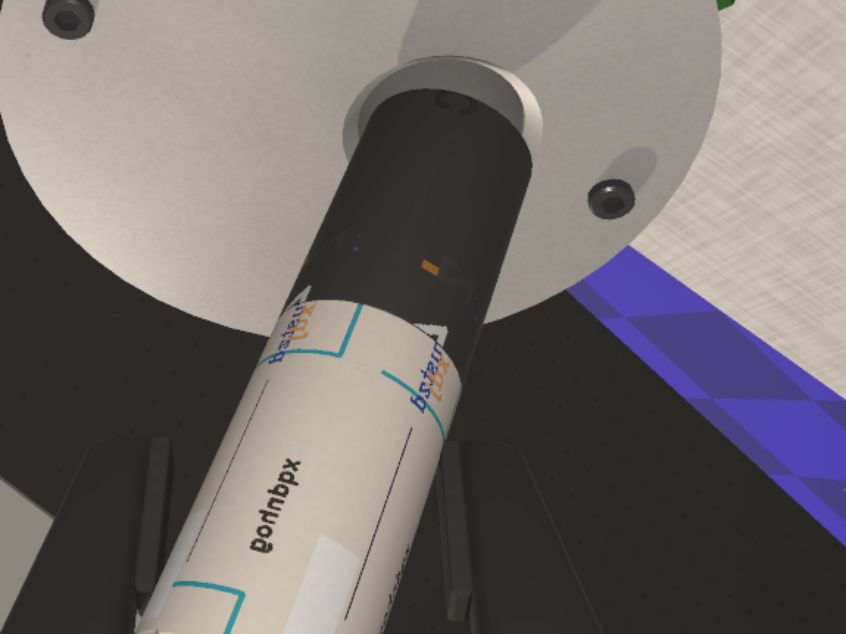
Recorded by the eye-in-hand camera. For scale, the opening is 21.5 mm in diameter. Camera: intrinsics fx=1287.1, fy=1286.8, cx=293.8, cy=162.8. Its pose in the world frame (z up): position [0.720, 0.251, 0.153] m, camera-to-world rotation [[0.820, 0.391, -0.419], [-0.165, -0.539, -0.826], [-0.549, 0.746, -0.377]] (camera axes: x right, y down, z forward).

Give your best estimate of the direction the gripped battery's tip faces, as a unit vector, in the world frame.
[-0.25, -0.20, -0.95]
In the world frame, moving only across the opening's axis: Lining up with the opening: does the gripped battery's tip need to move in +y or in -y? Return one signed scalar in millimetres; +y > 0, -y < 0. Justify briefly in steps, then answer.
Move right ≈ -0.6 mm, along [0.82, -0.01, -0.58]
Move away from the camera ≈ 2.5 mm, along [0.15, -0.96, 0.22]
y: -0.6 × -0.01 + 2.5 × -0.96 = -2.4 mm
=> -2.4
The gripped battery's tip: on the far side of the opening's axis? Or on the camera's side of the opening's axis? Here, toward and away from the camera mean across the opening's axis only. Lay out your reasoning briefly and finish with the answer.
Tip at [448, 150], opening at [442, 135]
Gap along the axis ≈ 6.0 mm
Pushed straight in, it lands at [445, 119]
Its miss has a component of 15.3 px towards the camera
Scale that way ≈ 6.03 px/mm
Offset = 15.3 / 6.03 = 2.5 mm
=> camera's side
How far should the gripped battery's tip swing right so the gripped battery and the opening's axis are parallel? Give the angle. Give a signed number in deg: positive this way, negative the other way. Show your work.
Tip at [448, 150]
50 mm back along its center line: [312, 501]
If it were straight, that would be at [488, 499]
The difference has a component of 177.9 px left
At about 10.42 px/mm, that's 177.9 / 10.42 = 17.1 mm
Its back end leans asin(17.1 / 50) = 20° that way, so its tip points right
=> -20
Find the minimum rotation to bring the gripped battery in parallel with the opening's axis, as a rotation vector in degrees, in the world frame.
[-5, 19, -3]
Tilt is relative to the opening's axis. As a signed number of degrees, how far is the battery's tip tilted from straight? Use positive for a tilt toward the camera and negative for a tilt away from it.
+3°
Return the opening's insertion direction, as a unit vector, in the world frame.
[-0.56, -0.27, -0.78]
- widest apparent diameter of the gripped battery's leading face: 171 px
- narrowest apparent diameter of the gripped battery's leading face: 115 px
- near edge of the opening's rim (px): [434, 69]
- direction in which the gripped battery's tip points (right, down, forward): [0.34, -0.69, 0.63]
